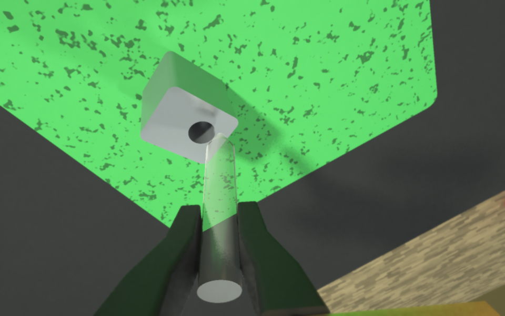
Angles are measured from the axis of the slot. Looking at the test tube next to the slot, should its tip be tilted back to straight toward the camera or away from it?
Its tip should be tilted back toward the camera.
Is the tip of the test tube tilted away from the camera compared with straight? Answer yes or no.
yes
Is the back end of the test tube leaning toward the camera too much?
Yes
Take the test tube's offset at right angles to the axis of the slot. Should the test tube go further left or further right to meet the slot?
left
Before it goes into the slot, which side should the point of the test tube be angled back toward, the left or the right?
It should be angled back toward the left.
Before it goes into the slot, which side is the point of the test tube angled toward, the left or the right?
It's angled toward the right.
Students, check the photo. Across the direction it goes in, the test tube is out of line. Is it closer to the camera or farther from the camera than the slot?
Closer
